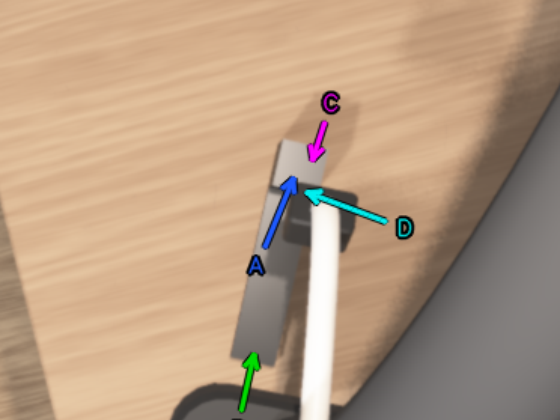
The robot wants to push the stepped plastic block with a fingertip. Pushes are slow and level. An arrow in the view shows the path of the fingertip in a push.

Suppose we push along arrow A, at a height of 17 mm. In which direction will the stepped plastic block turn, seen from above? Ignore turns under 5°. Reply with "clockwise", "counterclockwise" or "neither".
neither
